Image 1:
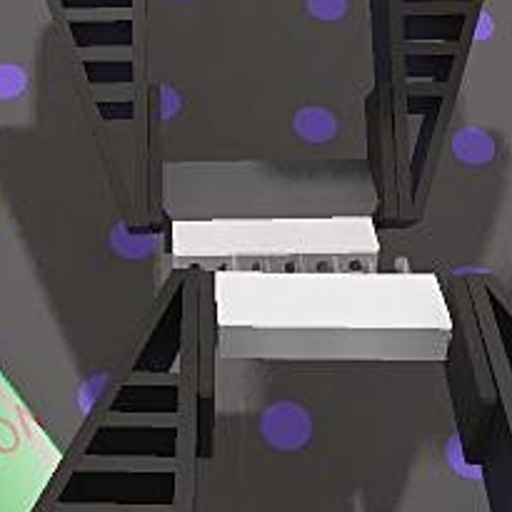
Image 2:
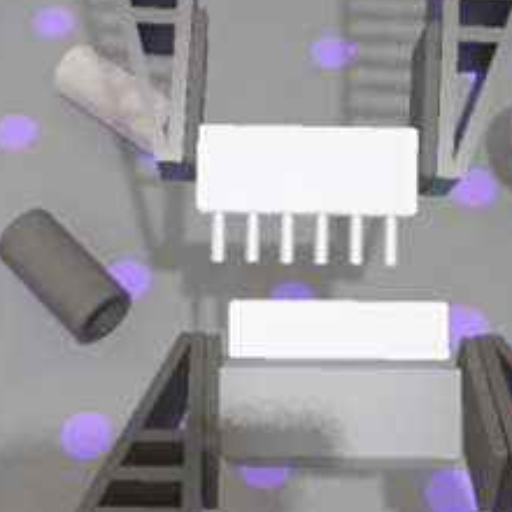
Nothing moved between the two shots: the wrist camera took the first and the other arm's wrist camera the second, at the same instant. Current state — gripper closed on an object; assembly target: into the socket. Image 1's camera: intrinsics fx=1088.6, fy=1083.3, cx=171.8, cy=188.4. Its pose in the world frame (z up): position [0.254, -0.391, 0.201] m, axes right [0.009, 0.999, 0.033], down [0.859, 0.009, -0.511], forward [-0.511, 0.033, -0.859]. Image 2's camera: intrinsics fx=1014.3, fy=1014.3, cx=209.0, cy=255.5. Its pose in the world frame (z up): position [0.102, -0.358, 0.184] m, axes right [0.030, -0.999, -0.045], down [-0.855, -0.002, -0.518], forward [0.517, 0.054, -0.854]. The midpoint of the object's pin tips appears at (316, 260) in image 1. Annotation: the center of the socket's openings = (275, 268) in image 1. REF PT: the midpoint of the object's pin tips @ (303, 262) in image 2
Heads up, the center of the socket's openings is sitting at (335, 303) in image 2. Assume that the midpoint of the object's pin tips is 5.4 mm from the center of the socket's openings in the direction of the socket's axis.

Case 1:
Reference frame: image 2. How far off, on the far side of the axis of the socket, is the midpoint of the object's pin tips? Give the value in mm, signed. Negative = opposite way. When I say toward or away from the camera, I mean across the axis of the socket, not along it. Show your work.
Image 2: leading end at (303, 262), socket at (335, 303)
Image 1: leading end at (316, 260), socket at (275, 268)
Let g be the gap along the axis, d the offset away from image 2's camera, and s the offset to the right in image 2
s ≈ -4.8 mm
In image 2 it looks 6.1 mm out along the axis: 0.99 g - 0.11 d = 6.1
In image 1 it looks -0.3 mm out along the axis: 0.66 g + 0.73 d - 0.18 s = -0.3
Solving: g = 5.4 mm, d = -6.5 mm
Final answer: -6.5
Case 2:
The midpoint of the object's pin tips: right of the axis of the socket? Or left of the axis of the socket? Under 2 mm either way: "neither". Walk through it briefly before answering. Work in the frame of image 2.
Leading end at (303, 262), socket at (335, 303)
Gap along the axis ≈ 5.4 mm
Pushed straight in, it lands at (303, 299)
Its miss has a component of 32.0 px left
Scale that way ≈ 6.7 px/mm
Offset = 32.0 / 6.7 = 4.8 mm
Final answer: Left
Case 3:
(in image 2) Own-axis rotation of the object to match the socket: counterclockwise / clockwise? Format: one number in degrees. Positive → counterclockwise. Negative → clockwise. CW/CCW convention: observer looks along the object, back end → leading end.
2
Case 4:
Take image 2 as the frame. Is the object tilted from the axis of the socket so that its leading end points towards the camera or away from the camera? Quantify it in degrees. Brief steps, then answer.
Leading end at (303, 262)
10 mm back along its center line: (305, 195)
If it were straight, that would be at (303, 196)
The difference has a component of 1.5 px towards the camera
At about 1.42 px/mm, that's 1.5 / 1.42 = 1.1 mm
Its back end leans asin(1.1 / 10) = 6° that way, so its leading end points away from the camera
Final answer: 6° away
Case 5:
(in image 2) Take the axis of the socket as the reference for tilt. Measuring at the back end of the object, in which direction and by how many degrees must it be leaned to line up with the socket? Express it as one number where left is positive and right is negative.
+2°
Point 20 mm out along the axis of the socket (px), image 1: (289, 360)
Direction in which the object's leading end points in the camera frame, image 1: [0.00, -0.51, 0.86]
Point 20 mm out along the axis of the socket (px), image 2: (334, 176)
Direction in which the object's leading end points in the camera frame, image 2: [-0.03, 1.00, -0.05]
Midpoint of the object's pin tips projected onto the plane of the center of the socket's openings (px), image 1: (312, 237)
